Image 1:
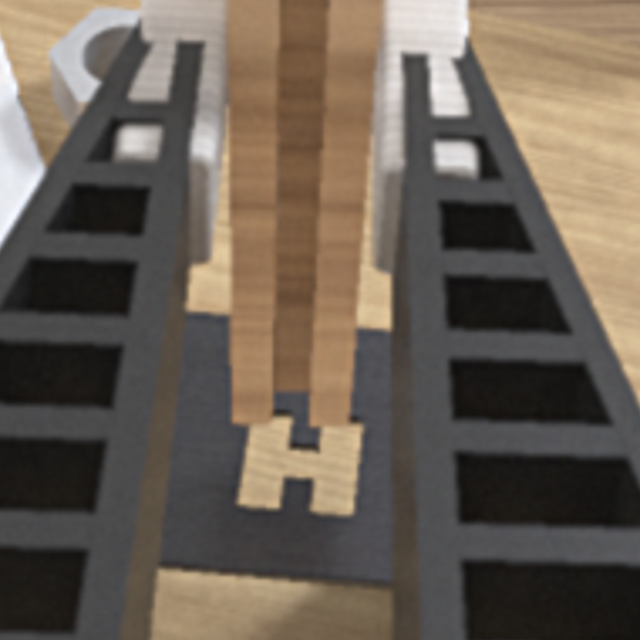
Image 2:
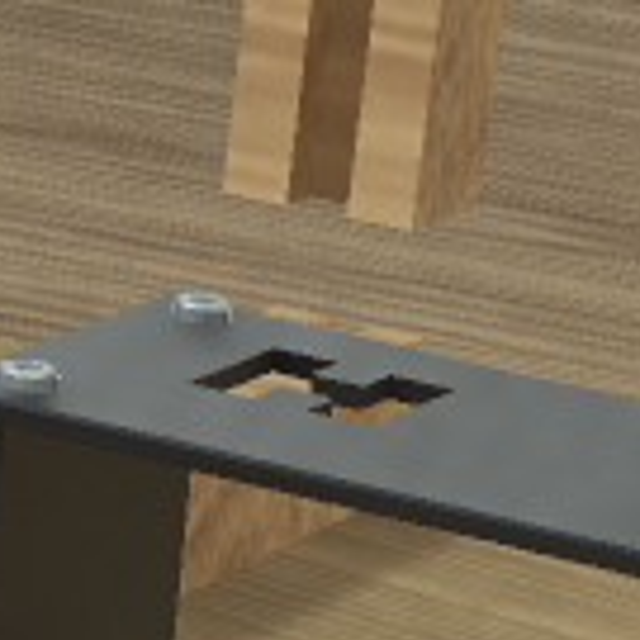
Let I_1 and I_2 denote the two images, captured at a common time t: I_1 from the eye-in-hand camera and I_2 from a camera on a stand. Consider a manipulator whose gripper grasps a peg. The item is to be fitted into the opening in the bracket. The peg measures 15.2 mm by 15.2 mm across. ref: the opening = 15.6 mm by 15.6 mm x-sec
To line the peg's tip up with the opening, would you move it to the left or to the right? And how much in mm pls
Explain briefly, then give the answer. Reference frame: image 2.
Tip at [350, 199], opening at [322, 386]
Gap along the axis ≈ 15.7 mm
Pushed straight in, it lands at [329, 398]
Its miss has a component of 8.3 px to the right
Scale that way ≈ 13.06 px/mm
Offset = 8.3 / 13.06 = 0.6 mm
Answer: Left, 0.6 mm
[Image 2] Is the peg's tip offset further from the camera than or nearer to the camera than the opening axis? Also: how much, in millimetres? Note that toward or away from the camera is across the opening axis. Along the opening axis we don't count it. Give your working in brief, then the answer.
Image 2: tip at [350, 199], opening at [322, 386]
Image 1: tip at [292, 375], opening at [301, 460]
Let g be the gap along the axis, d the offset away from image 2's camera, and s the offset to the right in image 2
s ≈ 0.6 mm
In image 2 it looks 14.3 mm out along the axis: 0.97 g + 0.25 d = 14.3
In image 1 it looks 11.0 mm out along the axis: 0.54 g - 0.8 d - 0.28 s = 11.0
Solving: g = 15.6 mm, d = -3.4 mm
Answer: Nearer, 3.4 mm
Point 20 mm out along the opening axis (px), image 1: [305, 375]
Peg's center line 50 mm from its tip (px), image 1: [301, 134]
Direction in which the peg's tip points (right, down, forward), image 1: [-0.09, 0.68, 0.73]
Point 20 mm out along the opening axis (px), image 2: [349, 132]
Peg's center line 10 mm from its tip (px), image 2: [367, 69]
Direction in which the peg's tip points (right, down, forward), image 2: [-0.16, 0.93, 0.32]
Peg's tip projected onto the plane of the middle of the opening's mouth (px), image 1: [290, 441]
